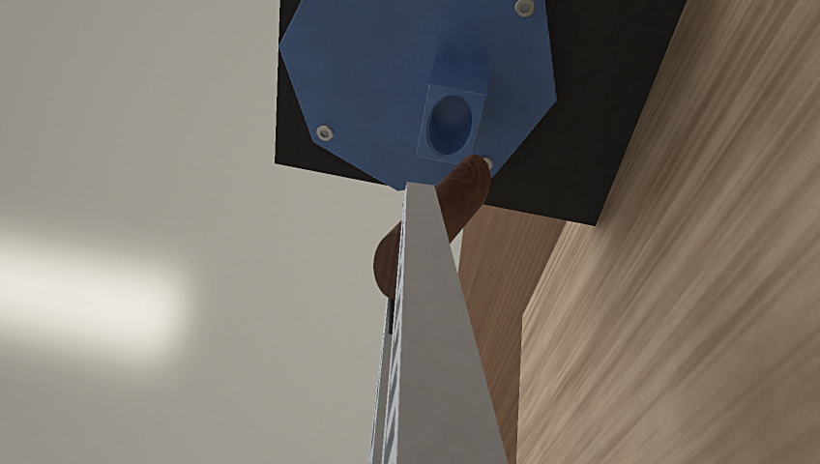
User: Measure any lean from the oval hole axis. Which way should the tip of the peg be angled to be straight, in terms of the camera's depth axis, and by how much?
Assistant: Toward the camera, 3.0°

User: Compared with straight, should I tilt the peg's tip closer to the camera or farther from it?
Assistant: Closer to the camera.

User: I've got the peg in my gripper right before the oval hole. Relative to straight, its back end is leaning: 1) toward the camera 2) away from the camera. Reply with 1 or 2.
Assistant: 1

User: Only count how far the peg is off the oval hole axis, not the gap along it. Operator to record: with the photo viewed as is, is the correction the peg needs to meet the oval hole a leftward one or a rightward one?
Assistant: Leftward

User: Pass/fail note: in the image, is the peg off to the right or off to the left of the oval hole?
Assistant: Off to the right

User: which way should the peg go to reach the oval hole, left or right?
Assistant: left

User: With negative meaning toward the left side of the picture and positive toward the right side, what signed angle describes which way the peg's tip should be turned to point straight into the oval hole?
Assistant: -19.9°

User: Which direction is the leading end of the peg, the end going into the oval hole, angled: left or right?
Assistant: right

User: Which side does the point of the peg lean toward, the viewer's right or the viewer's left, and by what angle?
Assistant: The viewer's right, 19.9°
